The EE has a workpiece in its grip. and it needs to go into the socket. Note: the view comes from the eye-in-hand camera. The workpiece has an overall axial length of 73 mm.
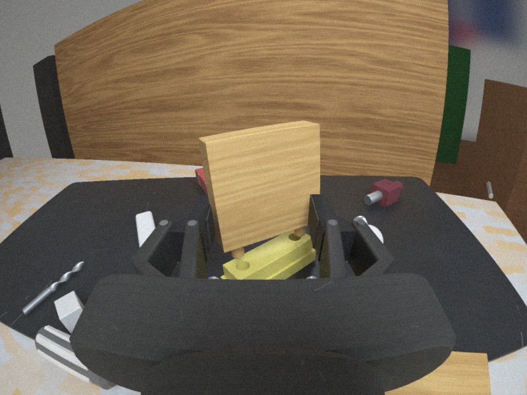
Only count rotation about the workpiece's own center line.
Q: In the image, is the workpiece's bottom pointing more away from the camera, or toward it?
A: Away
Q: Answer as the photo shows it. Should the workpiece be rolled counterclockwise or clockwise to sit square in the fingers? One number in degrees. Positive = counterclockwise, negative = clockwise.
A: -25
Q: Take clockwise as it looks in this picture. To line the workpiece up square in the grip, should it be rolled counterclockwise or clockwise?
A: Clockwise
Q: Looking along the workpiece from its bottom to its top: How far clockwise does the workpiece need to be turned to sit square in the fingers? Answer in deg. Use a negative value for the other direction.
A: -25
